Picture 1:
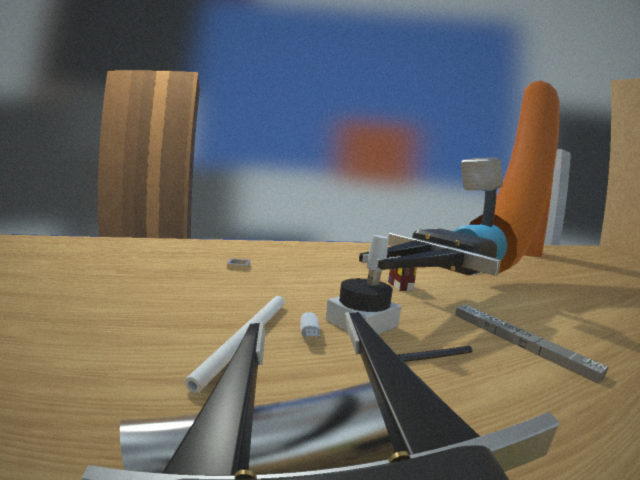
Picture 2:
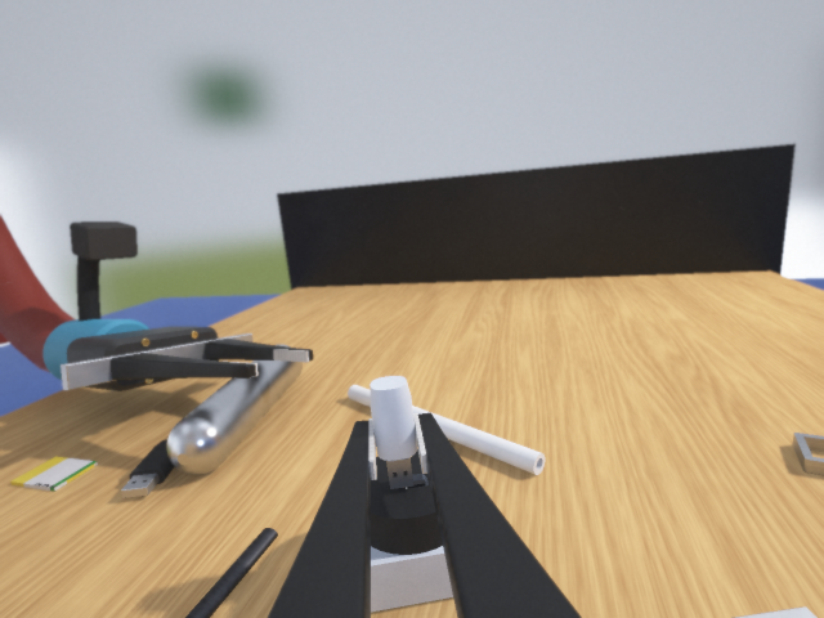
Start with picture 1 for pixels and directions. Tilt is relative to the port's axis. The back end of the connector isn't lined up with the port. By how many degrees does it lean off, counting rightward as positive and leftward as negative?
+3°

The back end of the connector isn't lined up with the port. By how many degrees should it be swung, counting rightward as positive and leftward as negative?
-3°

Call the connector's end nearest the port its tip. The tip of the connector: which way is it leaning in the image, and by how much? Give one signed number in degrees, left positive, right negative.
3°

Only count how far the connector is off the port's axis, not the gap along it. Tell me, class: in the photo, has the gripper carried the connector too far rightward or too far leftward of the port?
It has carried it too far rightward.

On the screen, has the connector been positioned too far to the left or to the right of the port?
It has been positioned too far to the right.

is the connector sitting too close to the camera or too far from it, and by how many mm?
too close to the camera, 2 mm

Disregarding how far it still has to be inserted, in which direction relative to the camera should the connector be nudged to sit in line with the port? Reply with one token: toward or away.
away
